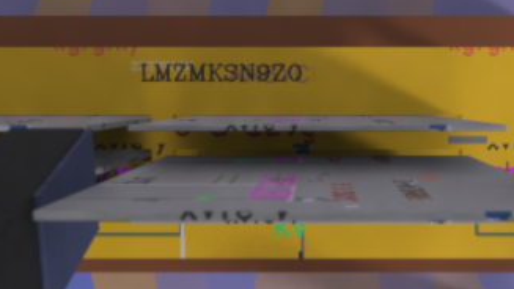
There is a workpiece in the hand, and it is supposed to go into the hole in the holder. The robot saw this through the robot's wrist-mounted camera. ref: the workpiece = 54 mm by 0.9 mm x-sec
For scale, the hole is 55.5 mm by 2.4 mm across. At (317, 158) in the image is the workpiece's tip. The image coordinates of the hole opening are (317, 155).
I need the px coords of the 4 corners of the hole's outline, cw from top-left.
(174, 149), (461, 149), (460, 161), (174, 161)
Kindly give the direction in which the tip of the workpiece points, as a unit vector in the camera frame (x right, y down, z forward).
[0.00, -0.08, 1.00]
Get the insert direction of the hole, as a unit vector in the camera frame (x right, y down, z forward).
[0.00, -0.08, 1.00]
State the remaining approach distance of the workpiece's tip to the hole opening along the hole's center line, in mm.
Unclear from nearly end-on: probably 1 to 21 mm. A side view would help.
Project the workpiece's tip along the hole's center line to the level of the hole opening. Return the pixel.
(317, 153)
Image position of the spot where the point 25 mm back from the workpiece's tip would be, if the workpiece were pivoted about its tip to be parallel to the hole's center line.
(317, 167)
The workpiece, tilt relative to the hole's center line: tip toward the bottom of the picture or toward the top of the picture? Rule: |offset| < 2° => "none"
none
